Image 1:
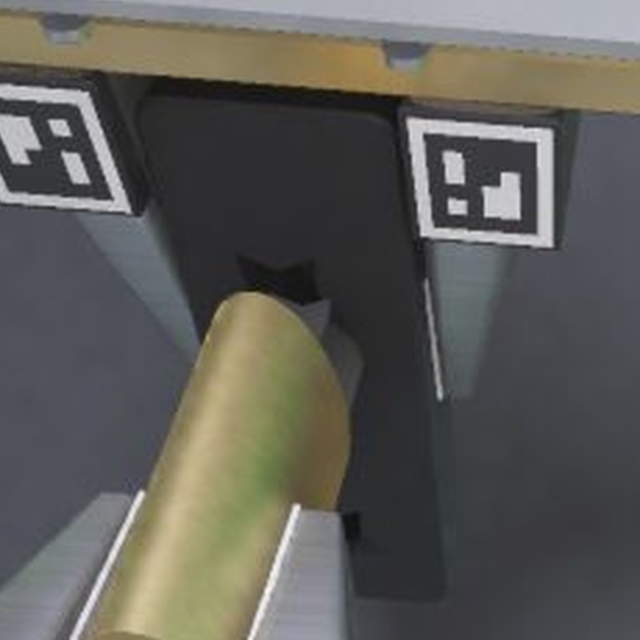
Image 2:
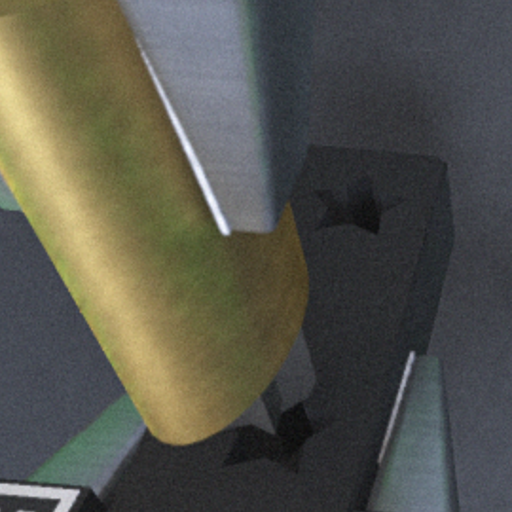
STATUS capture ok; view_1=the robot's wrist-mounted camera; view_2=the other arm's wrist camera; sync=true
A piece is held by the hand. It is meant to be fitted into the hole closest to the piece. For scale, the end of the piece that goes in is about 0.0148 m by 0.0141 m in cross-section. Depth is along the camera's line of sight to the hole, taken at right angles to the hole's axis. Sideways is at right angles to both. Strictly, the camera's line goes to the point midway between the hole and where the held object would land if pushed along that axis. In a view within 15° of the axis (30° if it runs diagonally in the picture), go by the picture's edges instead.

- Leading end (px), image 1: (307, 326)
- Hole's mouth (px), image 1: (284, 301)
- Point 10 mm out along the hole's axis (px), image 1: (263, 353)
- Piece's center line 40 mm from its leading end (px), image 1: (223, 585)
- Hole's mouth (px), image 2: (275, 427)
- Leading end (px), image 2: (260, 404)
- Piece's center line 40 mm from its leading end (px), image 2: (151, 124)
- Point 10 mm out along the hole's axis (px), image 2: (253, 380)
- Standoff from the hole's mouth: 1 mm
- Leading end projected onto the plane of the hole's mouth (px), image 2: (261, 408)
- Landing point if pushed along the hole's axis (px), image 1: (308, 321)
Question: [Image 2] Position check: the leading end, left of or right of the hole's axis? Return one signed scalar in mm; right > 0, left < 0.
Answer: 0
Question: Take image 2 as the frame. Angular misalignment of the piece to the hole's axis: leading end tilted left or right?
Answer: Left
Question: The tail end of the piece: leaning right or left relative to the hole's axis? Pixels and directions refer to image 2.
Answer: Right
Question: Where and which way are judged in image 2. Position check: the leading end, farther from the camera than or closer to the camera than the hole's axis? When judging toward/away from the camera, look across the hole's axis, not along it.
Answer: Farther
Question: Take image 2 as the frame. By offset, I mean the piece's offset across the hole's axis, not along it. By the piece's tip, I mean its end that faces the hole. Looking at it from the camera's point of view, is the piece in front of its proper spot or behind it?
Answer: behind
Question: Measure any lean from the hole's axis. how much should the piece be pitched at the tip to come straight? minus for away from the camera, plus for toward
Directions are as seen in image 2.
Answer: -3°
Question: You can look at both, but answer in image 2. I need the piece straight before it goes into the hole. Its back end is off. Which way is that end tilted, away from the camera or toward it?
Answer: Away from the camera.
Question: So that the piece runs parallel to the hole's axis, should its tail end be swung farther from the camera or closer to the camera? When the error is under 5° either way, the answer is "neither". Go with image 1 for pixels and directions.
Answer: neither
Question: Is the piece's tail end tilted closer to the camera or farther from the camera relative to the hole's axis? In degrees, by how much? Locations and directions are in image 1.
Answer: Farther, 4°
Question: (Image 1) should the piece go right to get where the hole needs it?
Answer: no
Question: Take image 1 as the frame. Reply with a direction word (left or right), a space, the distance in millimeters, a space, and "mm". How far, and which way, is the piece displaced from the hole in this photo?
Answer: right 4 mm
